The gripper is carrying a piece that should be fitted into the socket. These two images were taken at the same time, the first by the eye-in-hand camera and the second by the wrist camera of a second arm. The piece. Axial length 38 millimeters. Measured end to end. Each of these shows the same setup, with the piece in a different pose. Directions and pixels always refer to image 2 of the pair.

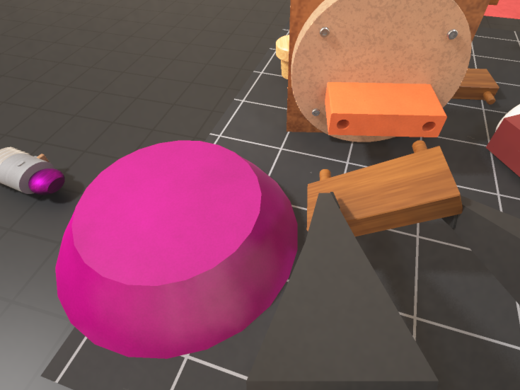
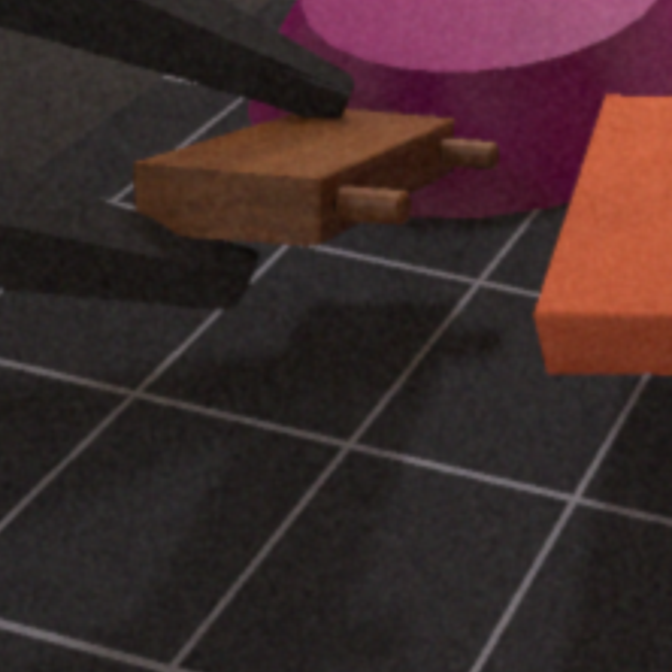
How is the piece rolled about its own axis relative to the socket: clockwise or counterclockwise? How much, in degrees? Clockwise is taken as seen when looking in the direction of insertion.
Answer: Counterclockwise, 27 degrees
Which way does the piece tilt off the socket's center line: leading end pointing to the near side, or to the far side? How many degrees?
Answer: 0 degrees
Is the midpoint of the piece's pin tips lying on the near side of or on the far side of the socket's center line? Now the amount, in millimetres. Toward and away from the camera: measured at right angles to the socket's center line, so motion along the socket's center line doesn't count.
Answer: Far side, 10 mm

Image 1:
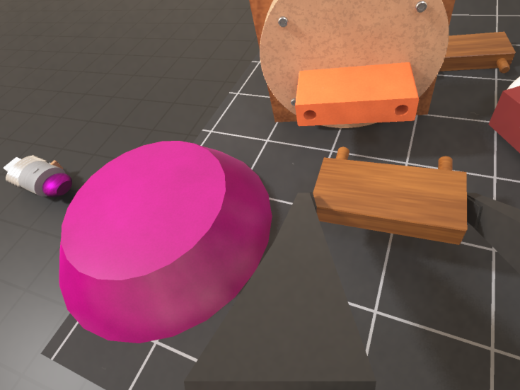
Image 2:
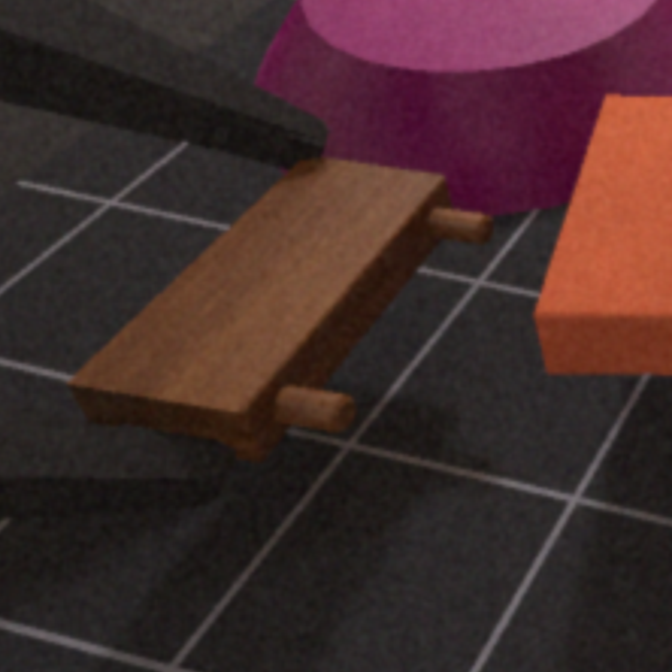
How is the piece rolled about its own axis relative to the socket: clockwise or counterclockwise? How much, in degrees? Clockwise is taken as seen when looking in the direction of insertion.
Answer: Counterclockwise, 2 degrees
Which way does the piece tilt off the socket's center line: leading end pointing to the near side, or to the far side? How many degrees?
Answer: Near side, 9 degrees
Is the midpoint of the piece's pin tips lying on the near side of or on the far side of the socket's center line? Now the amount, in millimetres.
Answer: Near side, 7 mm
